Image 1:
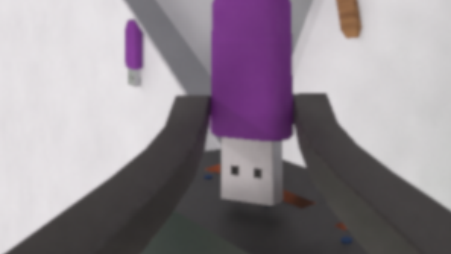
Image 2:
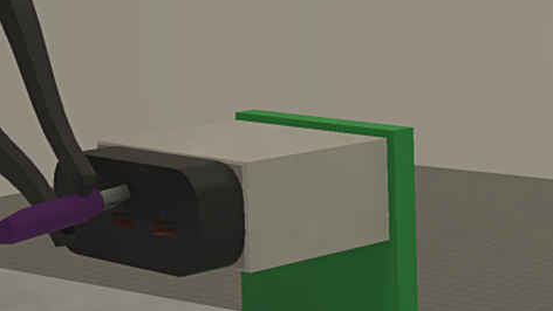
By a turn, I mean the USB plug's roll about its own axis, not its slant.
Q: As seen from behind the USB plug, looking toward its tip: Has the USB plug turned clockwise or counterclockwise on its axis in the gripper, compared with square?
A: clockwise
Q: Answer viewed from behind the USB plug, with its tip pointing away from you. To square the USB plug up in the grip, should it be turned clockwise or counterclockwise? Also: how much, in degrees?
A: counterclockwise, 29°
